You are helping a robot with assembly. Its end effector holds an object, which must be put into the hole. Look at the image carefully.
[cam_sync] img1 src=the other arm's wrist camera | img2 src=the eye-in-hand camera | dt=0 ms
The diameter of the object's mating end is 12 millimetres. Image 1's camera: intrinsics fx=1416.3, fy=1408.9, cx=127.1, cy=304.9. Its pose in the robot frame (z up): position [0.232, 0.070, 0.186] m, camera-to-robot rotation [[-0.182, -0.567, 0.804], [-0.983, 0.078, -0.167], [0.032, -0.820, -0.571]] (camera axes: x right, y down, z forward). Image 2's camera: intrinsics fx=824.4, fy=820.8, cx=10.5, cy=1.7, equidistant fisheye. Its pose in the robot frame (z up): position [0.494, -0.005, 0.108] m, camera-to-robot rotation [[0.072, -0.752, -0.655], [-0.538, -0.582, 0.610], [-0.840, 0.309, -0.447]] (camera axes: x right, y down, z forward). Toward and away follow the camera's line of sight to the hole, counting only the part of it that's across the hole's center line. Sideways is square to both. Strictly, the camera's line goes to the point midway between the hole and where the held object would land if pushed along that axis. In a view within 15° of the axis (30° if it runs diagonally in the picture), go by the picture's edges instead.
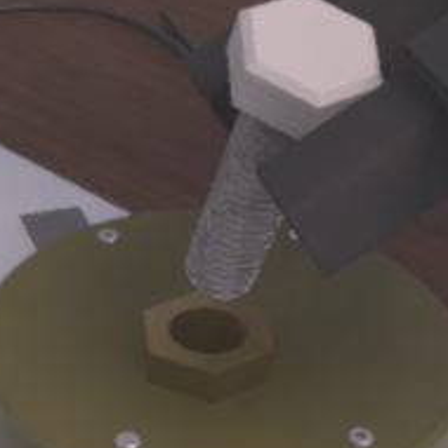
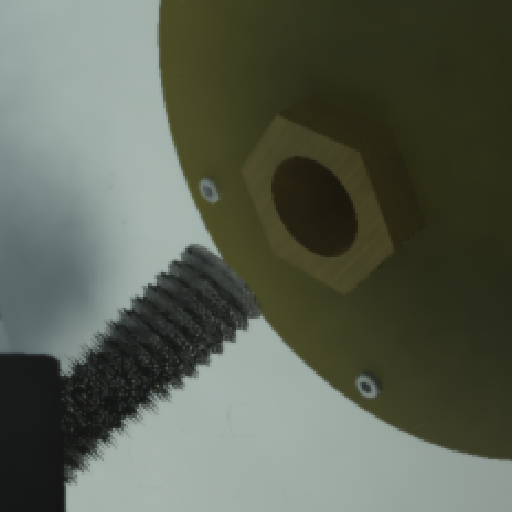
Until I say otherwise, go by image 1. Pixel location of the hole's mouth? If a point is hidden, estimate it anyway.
[207, 330]
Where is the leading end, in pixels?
[219, 270]
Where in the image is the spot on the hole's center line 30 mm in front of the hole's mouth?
[220, 176]
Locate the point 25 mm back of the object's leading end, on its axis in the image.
[259, 172]
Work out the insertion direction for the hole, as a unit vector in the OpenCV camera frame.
[-0.03, 0.82, 0.57]
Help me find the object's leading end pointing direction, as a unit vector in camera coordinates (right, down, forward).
[-0.19, 0.57, 0.80]
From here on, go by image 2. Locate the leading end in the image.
[226, 278]
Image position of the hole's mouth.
[312, 207]
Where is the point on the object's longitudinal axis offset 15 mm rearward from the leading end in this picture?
[127, 371]
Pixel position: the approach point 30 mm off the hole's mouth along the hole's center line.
[113, 337]
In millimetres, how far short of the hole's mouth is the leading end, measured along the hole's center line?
14 mm
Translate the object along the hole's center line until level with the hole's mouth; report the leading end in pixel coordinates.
[307, 222]
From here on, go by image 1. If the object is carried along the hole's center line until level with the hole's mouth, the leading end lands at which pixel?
[213, 339]
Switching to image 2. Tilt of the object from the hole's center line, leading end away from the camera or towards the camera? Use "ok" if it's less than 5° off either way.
towards
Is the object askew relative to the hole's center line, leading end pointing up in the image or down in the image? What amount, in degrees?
11° up
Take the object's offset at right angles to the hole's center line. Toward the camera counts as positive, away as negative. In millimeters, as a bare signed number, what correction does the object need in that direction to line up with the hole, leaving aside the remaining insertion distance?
2
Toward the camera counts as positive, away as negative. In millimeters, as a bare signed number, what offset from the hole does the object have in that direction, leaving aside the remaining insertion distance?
-2
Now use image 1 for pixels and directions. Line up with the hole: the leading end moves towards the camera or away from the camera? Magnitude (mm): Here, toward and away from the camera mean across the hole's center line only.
2 mm away
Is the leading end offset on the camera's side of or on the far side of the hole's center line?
camera's side
